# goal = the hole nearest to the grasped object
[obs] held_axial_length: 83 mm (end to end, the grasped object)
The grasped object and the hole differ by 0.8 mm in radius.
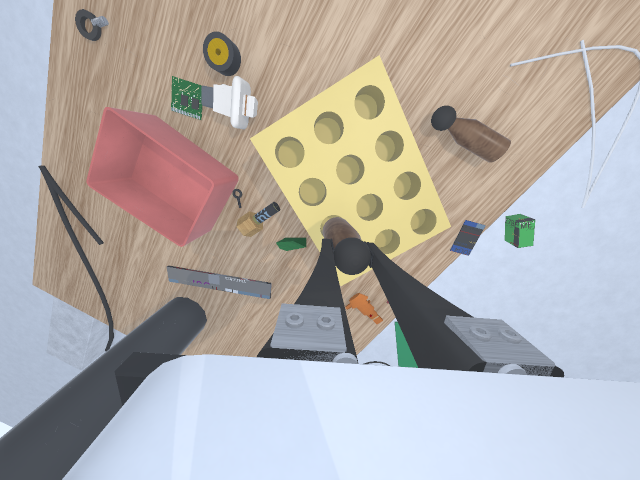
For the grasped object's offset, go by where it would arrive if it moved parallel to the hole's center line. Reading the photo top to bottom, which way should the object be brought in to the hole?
Toward the bottom

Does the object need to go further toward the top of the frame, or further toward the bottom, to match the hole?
Further toward the bottom

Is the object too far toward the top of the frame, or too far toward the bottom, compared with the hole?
Too far toward the top
